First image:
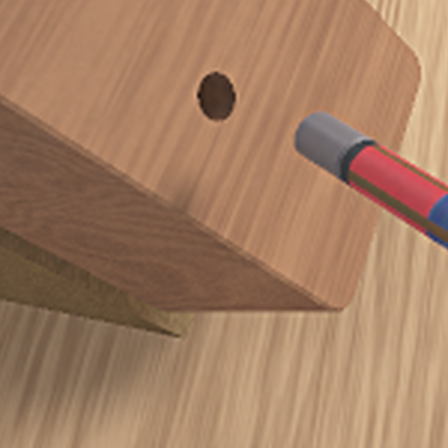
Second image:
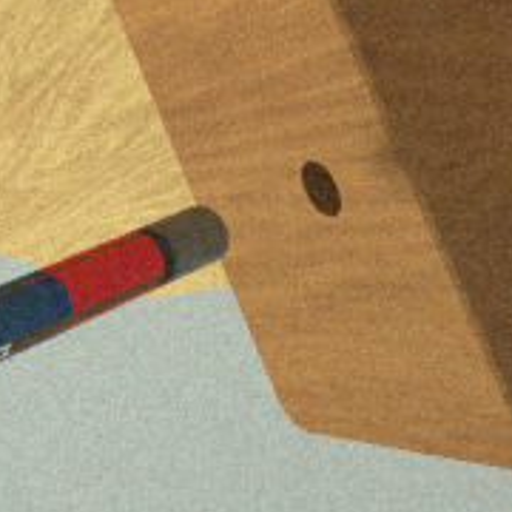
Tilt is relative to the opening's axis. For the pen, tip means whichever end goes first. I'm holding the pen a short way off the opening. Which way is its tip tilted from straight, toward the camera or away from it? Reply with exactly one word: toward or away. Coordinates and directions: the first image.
away
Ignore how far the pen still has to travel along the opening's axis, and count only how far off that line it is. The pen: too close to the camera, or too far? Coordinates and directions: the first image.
Too close
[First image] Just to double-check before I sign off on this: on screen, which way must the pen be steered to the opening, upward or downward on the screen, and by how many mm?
Upward, 7 mm
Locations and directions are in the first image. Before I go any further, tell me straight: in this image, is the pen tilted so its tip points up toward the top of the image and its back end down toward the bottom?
Yes
